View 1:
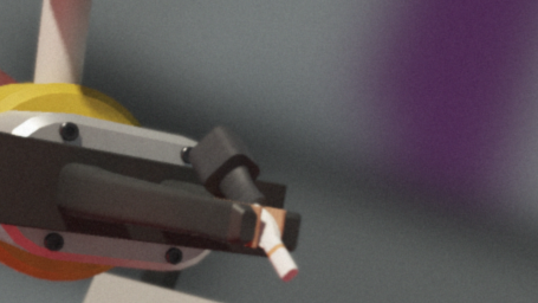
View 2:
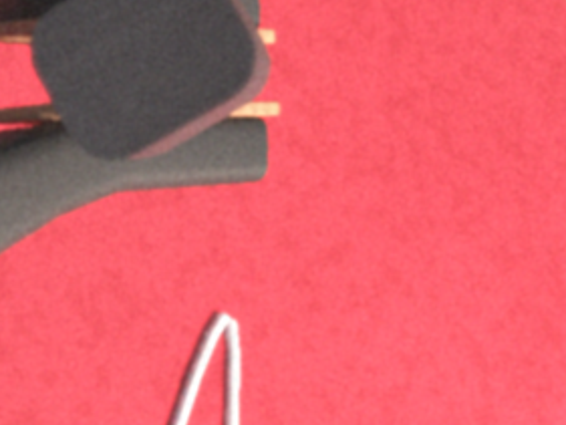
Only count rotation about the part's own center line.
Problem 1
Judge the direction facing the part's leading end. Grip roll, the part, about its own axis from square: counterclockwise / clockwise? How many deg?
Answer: Clockwise, 26°

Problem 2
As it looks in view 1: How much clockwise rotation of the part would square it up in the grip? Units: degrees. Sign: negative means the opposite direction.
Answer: -26

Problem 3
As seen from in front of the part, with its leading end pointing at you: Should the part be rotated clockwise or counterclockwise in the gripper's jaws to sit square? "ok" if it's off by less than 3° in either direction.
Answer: Counterclockwise
